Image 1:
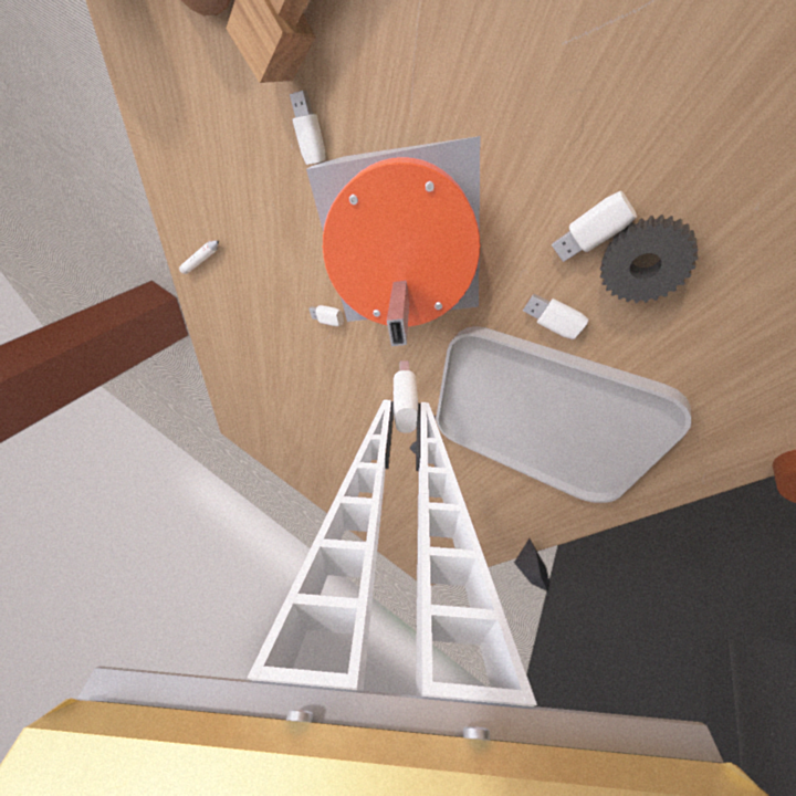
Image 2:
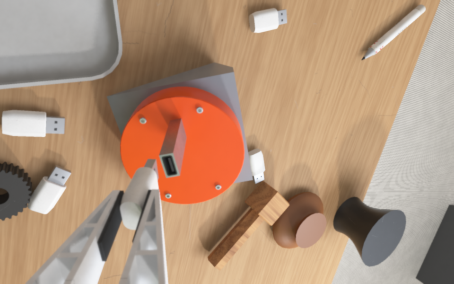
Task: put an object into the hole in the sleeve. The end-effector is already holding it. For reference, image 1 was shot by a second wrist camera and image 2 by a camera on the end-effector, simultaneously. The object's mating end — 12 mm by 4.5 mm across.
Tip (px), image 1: [403, 370]
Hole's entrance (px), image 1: [396, 332]
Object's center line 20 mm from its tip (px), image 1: [405, 395]
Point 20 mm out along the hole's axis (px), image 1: [394, 353]
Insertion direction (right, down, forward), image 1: [0.07, -0.65, 0.75]
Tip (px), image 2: [153, 168]
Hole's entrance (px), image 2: [169, 165]
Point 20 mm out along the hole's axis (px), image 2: [164, 185]
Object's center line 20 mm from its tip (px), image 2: [143, 191]
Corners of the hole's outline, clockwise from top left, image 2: [162, 157], [170, 156], [176, 173], [168, 175]
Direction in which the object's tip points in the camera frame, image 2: [0.03, -0.47, 0.88]
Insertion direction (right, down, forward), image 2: [-0.04, -0.46, 0.89]
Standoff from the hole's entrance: 0.0194 m
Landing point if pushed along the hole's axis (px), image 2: [159, 150]
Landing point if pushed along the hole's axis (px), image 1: [405, 349]
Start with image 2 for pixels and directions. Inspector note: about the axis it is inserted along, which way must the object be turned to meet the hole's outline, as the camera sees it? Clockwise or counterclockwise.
counterclockwise
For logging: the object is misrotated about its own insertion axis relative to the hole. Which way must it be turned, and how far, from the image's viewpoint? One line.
counterclockwise 10 degrees
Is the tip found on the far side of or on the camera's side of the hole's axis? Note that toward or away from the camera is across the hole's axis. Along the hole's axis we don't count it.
Camera's side
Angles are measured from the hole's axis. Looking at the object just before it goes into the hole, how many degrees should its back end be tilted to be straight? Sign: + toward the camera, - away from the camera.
+2°
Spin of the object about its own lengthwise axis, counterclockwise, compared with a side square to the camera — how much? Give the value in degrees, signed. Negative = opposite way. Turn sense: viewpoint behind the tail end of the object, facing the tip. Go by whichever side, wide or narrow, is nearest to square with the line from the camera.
+26
